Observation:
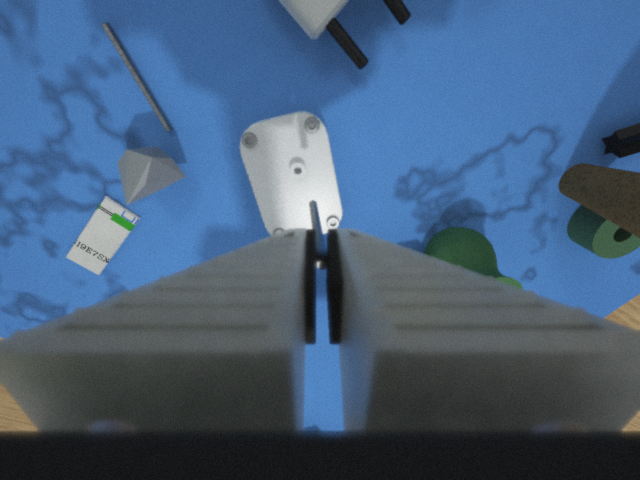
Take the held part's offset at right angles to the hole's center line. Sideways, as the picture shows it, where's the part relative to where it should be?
Too far right
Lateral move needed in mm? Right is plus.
-4.9 mm
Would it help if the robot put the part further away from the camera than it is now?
No
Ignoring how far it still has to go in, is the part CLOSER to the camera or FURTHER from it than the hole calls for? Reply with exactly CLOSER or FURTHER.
FURTHER
